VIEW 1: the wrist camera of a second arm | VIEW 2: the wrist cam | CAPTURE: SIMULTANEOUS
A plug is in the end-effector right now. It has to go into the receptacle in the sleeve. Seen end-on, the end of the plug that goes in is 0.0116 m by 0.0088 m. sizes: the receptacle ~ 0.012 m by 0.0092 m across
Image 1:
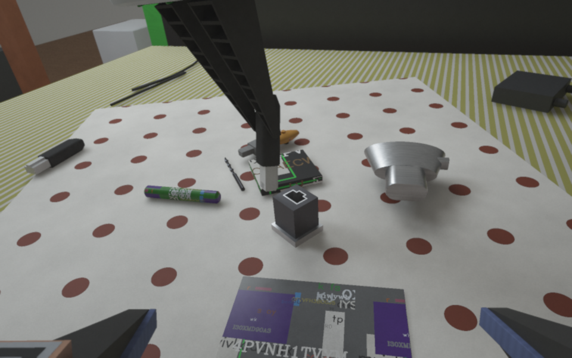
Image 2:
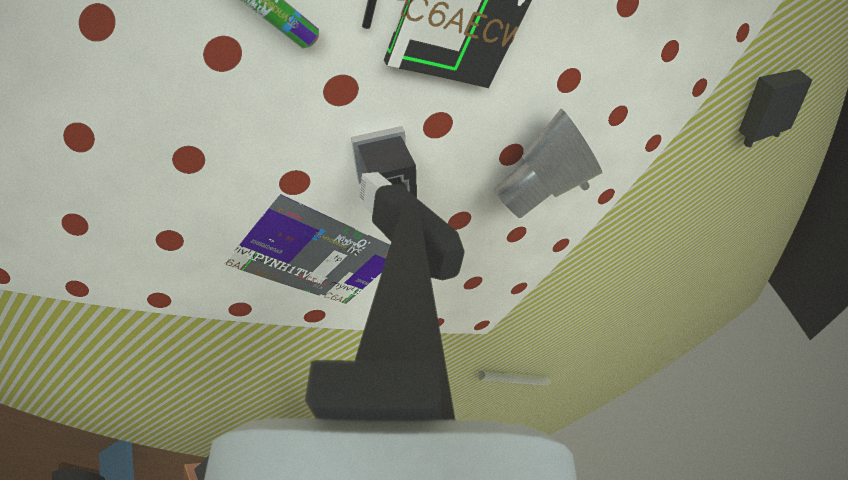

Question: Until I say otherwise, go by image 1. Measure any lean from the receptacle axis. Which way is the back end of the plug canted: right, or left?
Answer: It's canted right.

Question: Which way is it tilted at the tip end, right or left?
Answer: left

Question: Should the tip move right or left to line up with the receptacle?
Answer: Right

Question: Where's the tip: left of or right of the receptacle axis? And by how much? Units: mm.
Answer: Left, 16 mm

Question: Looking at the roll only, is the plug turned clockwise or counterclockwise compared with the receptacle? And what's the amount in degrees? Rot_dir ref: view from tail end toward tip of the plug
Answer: Clockwise, 18°

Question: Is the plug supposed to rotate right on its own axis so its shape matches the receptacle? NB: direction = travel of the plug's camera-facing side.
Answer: Yes

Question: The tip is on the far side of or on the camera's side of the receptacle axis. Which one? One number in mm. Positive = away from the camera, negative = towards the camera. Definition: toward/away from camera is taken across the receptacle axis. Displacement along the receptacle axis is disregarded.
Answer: +2

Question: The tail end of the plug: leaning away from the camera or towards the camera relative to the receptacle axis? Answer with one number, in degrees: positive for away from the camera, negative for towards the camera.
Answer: +17

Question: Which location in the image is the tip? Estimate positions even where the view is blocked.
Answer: (267, 188)

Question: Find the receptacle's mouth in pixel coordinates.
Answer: (295, 196)

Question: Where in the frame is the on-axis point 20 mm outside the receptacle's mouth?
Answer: (293, 168)

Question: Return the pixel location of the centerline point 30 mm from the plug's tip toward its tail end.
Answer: (267, 138)

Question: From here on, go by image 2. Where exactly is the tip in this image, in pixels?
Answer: (367, 186)

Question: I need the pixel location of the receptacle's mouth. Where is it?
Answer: (394, 188)

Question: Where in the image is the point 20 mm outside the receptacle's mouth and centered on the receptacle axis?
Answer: (408, 222)

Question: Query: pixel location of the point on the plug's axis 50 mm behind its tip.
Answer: (442, 255)

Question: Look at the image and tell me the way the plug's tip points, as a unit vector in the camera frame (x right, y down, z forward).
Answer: [-0.54, -0.50, 0.68]

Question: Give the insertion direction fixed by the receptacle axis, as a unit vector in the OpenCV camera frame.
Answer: [-0.32, -0.72, 0.62]

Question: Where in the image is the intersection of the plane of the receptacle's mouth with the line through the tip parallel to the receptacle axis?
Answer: (364, 175)

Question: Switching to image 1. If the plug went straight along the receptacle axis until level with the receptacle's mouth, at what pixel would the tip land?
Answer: (268, 197)

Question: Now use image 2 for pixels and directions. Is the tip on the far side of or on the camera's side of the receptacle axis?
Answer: Camera's side

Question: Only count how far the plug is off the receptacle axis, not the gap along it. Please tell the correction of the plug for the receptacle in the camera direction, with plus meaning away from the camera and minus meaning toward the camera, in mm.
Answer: +13 mm
